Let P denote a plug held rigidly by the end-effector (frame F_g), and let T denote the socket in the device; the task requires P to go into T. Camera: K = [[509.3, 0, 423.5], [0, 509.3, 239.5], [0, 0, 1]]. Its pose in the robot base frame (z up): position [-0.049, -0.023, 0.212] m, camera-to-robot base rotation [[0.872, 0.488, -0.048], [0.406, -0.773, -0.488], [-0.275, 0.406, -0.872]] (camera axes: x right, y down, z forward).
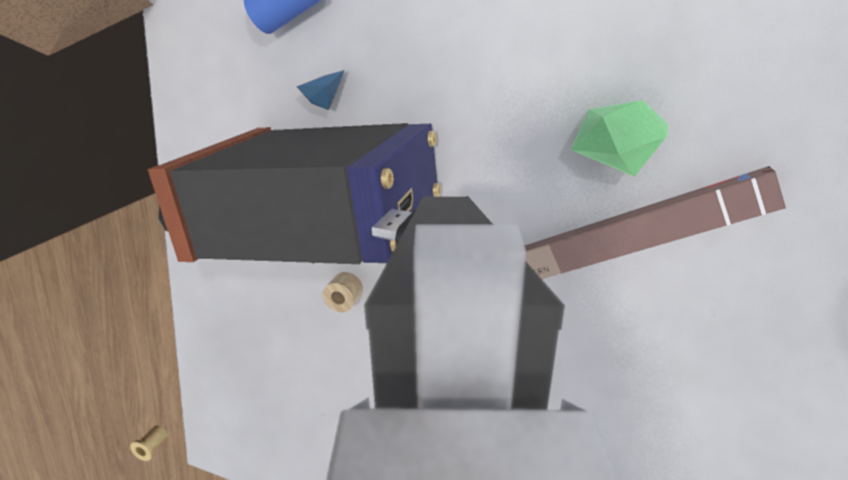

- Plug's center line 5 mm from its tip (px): (396,226)
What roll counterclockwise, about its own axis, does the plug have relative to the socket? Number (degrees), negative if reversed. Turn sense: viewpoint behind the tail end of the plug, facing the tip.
3
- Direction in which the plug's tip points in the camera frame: [-0.93, -0.17, 0.33]
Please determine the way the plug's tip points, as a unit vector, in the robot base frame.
[-0.91, -0.41, -0.10]
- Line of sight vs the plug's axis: 66°
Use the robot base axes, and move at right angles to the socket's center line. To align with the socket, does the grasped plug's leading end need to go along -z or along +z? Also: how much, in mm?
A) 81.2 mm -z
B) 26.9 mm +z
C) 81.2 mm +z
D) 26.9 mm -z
D
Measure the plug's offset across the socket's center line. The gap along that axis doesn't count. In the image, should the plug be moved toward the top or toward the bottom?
Top
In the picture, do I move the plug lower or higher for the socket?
Move it higher in the picture.
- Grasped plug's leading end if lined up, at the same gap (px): (408,203)
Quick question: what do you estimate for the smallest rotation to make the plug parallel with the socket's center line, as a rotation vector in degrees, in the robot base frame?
[-3, 5, 7]
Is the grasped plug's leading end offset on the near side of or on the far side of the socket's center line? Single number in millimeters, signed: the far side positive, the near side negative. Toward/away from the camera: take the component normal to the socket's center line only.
-26.2
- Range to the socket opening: 18.7 cm
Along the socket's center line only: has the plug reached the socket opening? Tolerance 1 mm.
Yes
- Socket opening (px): (406,203)
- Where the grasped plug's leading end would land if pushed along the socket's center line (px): (379,224)
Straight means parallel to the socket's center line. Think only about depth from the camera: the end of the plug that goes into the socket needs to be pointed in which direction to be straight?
Toward the camera
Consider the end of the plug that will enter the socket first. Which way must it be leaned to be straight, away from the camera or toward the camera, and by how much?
Toward the camera, 3°
